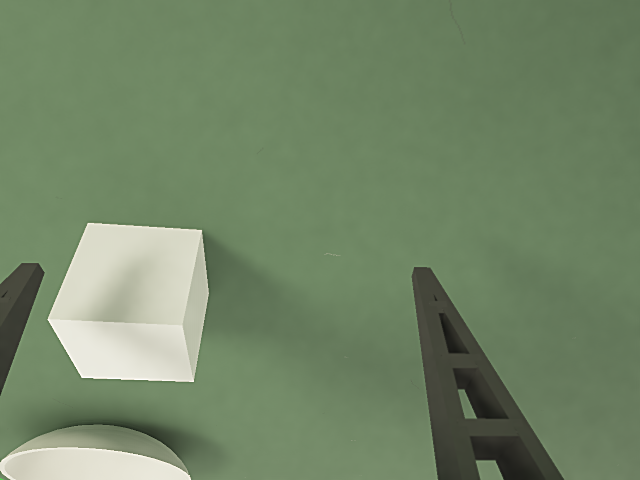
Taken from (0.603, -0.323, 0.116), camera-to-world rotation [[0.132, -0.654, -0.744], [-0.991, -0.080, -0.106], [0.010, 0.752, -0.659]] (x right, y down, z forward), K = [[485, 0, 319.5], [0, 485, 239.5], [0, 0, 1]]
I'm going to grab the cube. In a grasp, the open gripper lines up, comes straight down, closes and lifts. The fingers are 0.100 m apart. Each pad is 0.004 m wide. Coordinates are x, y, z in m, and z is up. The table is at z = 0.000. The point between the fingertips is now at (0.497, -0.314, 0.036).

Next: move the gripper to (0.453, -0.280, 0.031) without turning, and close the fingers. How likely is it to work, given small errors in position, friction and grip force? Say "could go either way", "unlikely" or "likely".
likely
